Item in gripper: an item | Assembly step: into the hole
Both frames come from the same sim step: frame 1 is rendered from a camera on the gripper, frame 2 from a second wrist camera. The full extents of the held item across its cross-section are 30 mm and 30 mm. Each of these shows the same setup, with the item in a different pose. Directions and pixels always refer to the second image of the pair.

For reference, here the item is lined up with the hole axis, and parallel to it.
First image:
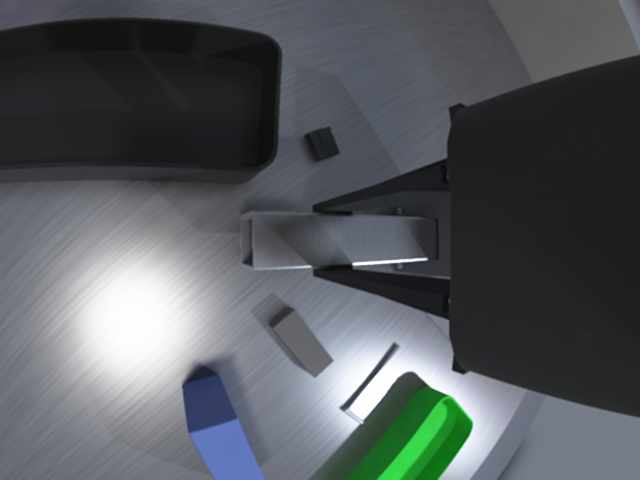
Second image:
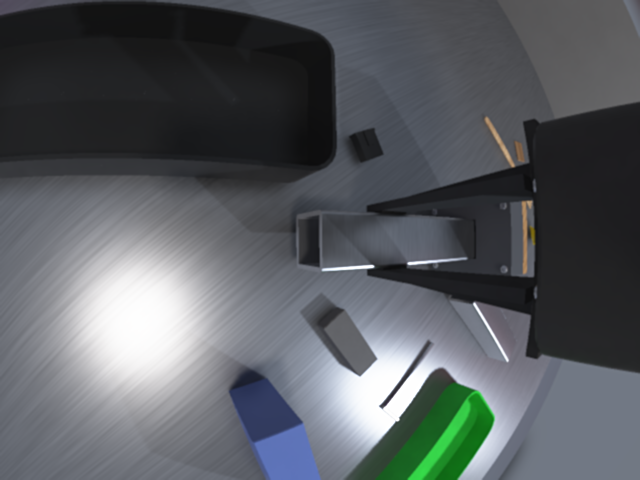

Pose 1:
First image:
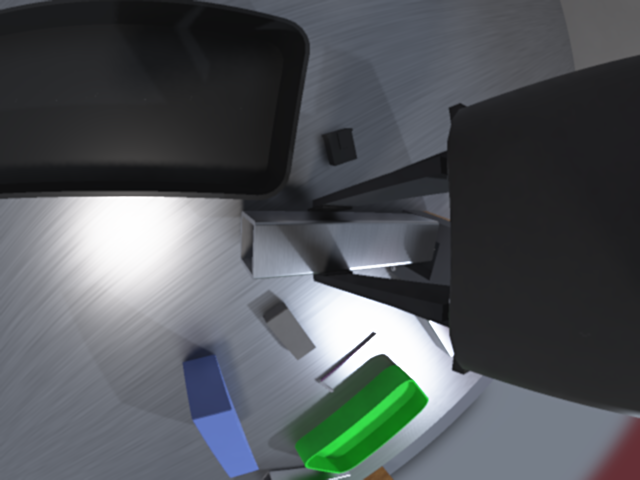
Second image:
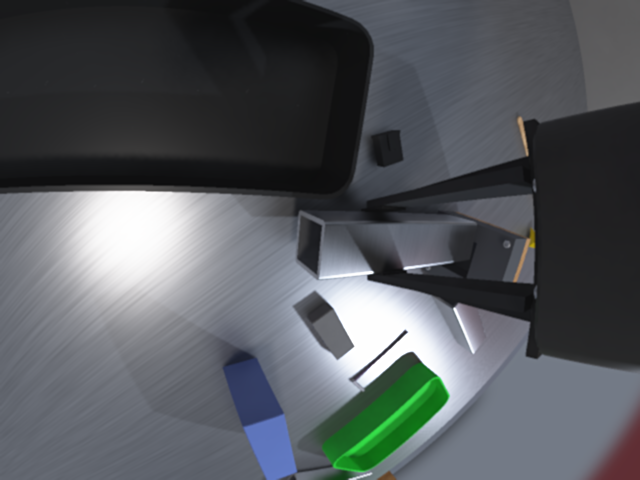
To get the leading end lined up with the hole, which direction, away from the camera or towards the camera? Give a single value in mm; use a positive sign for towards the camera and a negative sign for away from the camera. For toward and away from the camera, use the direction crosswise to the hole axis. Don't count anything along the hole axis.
-5.1
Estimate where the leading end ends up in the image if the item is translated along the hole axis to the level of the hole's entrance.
(461, 236)
